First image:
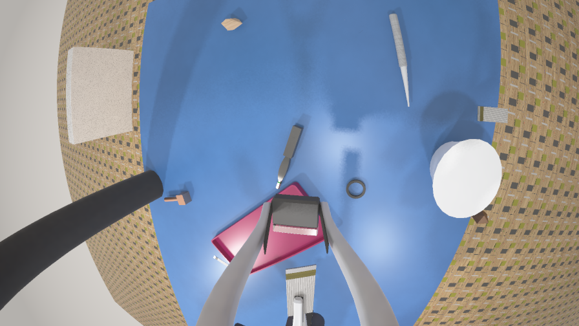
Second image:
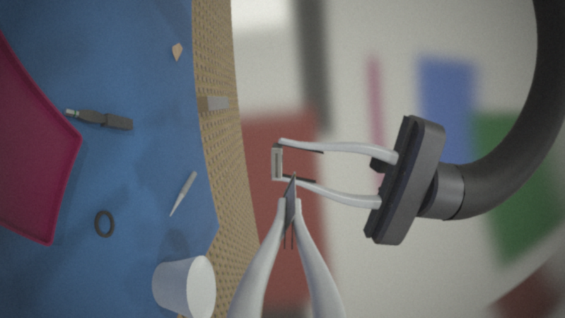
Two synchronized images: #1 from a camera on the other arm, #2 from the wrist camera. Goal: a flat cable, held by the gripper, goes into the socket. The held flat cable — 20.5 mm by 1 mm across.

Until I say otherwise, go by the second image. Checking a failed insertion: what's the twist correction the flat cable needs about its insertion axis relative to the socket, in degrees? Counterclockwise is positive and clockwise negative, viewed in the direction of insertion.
23°
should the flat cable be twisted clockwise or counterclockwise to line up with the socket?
counterclockwise
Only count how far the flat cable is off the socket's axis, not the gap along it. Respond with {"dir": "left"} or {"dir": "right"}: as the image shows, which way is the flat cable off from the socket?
{"dir": "right"}
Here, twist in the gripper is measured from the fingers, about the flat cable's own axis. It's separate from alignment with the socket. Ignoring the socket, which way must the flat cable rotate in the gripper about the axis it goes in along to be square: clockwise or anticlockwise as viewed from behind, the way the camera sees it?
anticlockwise
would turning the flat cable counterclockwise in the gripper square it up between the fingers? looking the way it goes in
yes
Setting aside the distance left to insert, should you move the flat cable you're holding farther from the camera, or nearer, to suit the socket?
Nearer
